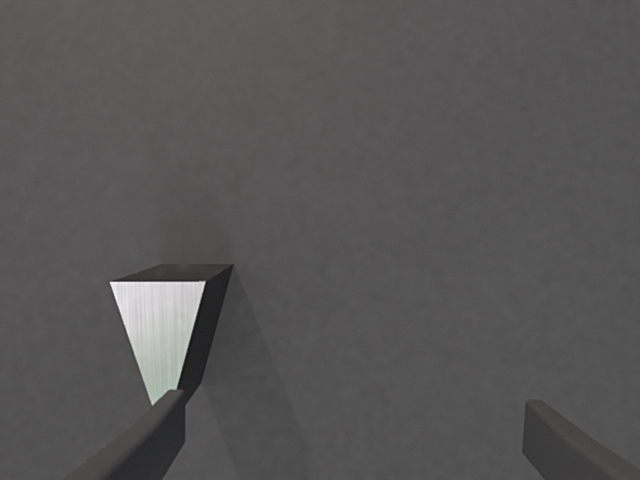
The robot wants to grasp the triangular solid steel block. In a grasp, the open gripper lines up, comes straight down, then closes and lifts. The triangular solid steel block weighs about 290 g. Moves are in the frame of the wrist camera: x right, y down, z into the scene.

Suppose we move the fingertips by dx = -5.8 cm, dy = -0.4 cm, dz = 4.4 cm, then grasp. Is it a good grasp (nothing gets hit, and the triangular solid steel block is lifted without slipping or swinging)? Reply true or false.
true

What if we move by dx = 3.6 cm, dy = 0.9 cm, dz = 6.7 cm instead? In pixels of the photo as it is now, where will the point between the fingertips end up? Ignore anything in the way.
(422, 372)

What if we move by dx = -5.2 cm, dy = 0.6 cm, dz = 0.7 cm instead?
(176, 430)

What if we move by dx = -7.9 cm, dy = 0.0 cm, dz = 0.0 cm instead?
(70, 422)

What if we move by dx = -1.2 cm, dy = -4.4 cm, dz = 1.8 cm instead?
(313, 262)

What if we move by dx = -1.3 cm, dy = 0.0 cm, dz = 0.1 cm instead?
(307, 420)

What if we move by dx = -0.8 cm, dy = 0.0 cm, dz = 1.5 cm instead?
(323, 400)

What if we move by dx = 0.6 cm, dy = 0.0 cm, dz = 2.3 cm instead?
(366, 390)
